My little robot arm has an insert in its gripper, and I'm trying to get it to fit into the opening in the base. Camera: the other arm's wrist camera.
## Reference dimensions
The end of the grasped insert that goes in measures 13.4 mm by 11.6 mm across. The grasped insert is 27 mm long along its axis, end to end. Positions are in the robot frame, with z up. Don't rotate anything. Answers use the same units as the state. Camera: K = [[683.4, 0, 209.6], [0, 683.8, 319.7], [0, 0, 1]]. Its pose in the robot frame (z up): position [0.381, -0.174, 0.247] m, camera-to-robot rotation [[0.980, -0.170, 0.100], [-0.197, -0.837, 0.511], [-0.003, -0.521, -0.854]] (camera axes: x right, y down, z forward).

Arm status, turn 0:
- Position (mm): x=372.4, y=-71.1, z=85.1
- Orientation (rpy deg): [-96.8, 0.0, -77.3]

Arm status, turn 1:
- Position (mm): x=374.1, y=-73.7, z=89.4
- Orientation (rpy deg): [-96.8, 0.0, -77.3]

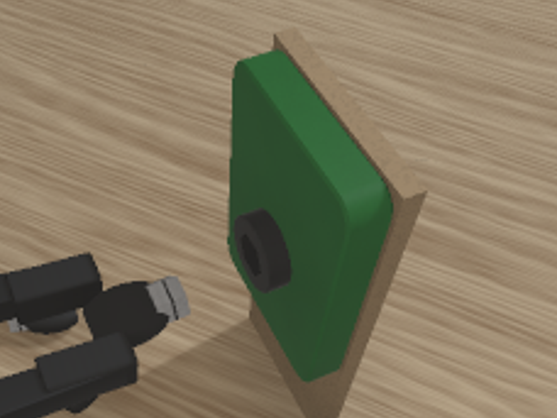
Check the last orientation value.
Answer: [-96.8, 0.0, -77.3]
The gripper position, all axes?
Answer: x=374.1, y=-73.7, z=89.4
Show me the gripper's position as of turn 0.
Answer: x=372.4, y=-71.1, z=85.1
